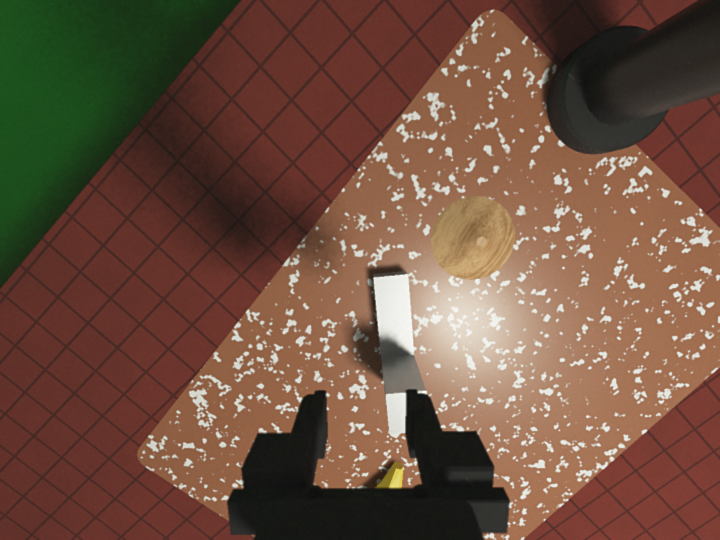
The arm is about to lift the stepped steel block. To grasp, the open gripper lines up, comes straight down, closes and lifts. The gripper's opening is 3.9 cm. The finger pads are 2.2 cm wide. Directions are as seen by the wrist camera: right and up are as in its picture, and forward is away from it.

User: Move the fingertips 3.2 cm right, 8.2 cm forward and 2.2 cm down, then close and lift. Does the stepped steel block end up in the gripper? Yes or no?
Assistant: Yes

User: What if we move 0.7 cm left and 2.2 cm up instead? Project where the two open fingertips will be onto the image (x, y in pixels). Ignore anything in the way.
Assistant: (314, 369) and (392, 368)

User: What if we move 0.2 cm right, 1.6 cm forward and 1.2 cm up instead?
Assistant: (333, 377) and (404, 376)

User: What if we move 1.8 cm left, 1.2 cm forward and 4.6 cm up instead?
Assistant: (295, 318) and (368, 317)

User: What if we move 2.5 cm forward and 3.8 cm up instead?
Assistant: (331, 327) and (399, 326)

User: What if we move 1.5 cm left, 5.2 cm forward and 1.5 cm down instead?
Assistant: (313, 399) and (371, 399)

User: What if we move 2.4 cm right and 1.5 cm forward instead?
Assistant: (374, 400) and (445, 399)

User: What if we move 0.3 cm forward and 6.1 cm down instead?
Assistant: (327, 528) and (404, 528)

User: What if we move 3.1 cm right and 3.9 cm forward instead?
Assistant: (382, 384) and (445, 383)
